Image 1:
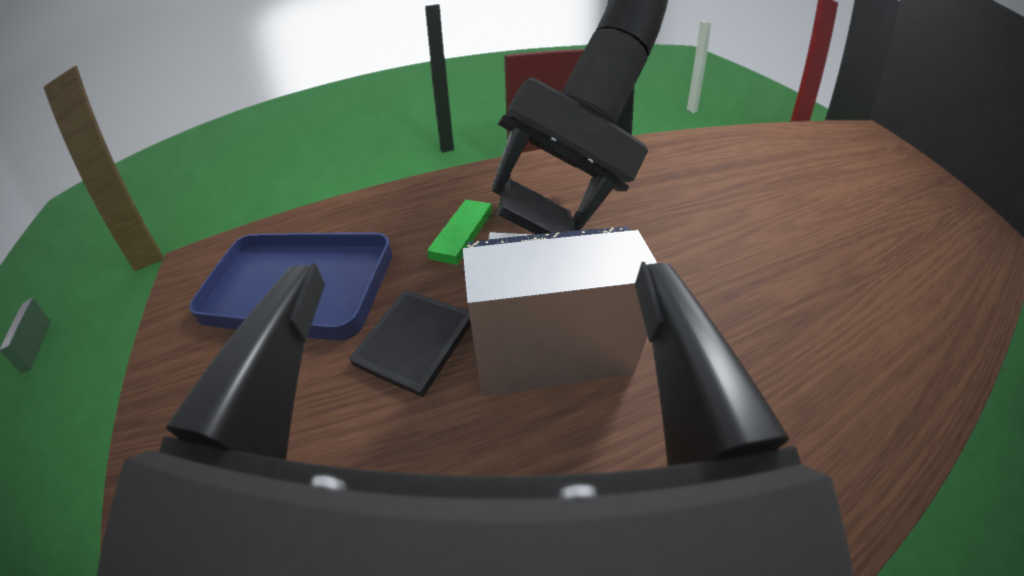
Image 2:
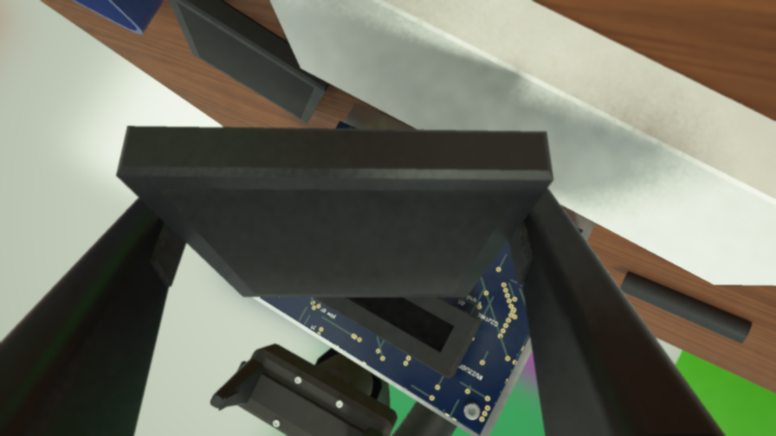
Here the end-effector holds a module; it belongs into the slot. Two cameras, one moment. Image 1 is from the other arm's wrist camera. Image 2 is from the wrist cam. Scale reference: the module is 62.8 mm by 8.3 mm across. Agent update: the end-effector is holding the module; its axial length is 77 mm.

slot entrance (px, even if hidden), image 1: (539, 245)
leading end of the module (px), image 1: (539, 230)
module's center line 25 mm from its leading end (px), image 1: (538, 218)
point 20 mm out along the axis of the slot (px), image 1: (534, 227)
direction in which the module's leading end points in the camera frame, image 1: [-0.03, 0.50, -0.87]
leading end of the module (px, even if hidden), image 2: (355, 283)
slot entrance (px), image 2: (360, 290)
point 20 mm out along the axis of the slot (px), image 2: (340, 282)
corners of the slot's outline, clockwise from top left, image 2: (291, 234), (454, 326), (440, 353), (277, 258)
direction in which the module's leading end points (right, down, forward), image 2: [-0.04, 0.38, 0.93]
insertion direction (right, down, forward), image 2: [0.23, 0.24, 0.94]
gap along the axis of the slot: 18.4 mm
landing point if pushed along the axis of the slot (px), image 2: (372, 290)
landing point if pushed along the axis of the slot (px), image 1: (544, 247)
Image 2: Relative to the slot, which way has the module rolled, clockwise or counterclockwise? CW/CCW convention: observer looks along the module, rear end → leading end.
counterclockwise
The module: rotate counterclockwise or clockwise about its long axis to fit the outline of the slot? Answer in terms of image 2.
clockwise
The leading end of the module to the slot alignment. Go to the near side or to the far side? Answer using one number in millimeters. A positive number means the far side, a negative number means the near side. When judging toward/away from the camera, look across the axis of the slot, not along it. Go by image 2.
3.9
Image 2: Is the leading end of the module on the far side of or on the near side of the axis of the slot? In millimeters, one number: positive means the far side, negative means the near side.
-3.9
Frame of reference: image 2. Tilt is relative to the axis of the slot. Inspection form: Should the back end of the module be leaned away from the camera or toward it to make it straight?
The back end should be leaned 12° away from the camera.
